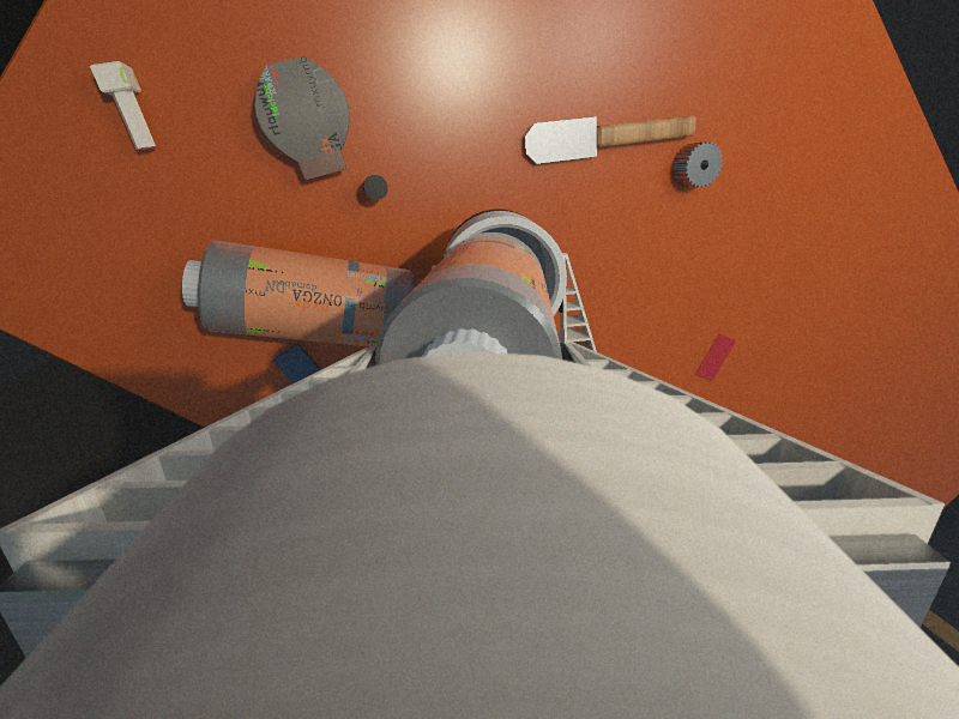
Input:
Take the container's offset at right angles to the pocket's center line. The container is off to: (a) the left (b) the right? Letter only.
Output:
a
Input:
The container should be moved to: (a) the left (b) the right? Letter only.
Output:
b
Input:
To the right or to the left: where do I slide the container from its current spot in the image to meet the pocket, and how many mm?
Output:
To the right, 7 mm
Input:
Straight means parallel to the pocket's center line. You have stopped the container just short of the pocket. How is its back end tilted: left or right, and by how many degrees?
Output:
Left, 6°
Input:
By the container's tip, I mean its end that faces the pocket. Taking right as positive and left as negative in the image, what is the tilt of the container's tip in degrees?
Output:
6°
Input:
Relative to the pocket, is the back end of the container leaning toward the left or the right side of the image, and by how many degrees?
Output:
Toward the left side, 6 degrees
